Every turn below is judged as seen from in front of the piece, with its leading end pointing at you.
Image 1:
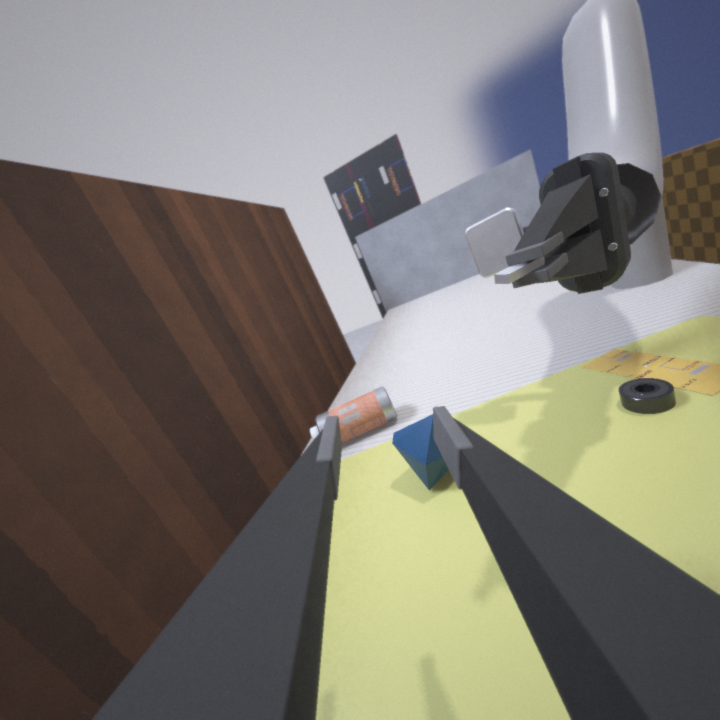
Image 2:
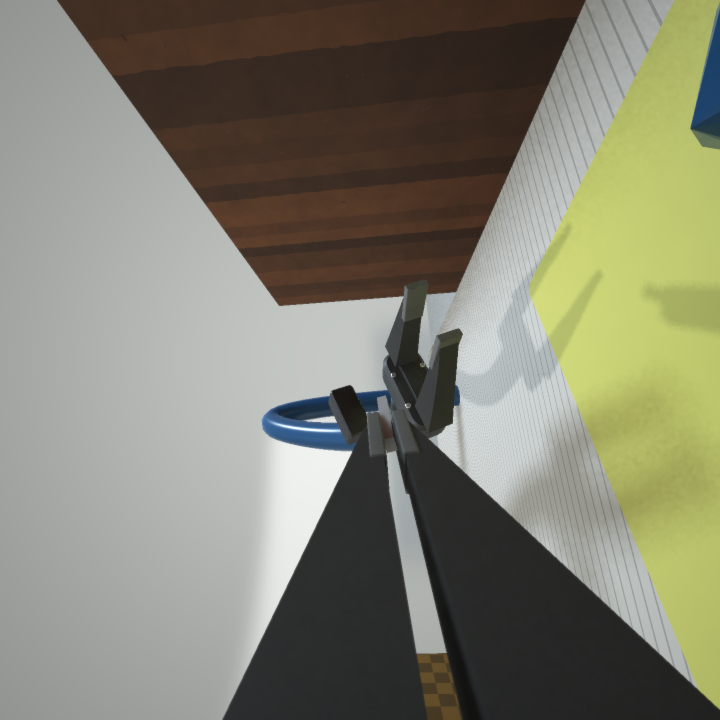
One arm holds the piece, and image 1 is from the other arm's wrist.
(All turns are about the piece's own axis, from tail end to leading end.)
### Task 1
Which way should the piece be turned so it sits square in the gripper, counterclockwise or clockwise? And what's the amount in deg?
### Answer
Counterclockwise, 11°
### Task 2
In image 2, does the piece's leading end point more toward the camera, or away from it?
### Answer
Away
